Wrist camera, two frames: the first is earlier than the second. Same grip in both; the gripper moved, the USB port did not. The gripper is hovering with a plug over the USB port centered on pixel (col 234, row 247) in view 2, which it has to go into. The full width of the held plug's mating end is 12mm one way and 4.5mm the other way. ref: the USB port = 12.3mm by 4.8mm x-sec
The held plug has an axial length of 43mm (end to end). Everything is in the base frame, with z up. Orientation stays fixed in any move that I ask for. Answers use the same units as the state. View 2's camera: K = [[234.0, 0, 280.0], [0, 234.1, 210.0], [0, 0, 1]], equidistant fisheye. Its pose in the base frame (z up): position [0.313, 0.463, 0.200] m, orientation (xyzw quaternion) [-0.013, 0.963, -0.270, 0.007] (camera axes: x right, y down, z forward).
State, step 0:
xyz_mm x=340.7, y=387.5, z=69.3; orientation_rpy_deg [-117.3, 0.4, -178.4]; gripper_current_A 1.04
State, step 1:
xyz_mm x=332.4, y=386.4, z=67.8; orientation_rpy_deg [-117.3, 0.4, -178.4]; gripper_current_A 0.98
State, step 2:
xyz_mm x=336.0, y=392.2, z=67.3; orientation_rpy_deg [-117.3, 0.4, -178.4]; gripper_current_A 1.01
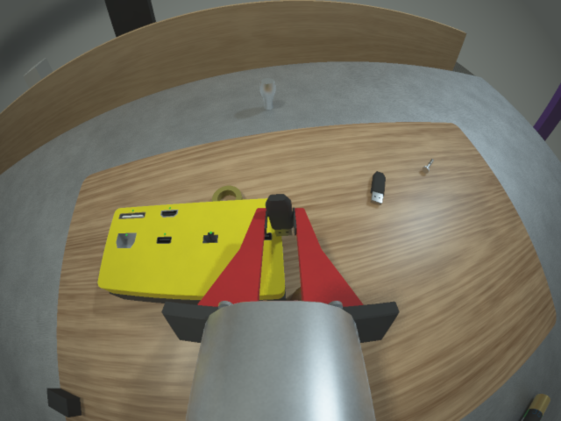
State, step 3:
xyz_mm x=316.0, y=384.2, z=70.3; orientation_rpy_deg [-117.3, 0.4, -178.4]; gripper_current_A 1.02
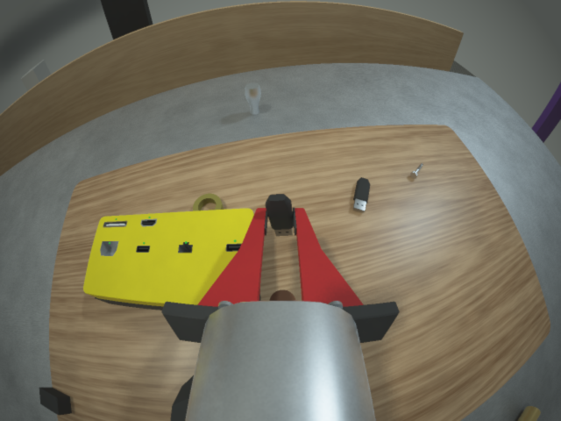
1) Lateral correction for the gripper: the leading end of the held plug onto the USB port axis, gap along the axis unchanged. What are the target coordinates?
x=351.7, y=395.0, z=70.3

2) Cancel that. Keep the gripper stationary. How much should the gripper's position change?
x=0.0, y=0.0, z=0.0

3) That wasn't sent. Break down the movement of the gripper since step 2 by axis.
x=-20.0, y=-8.0, z=3.0
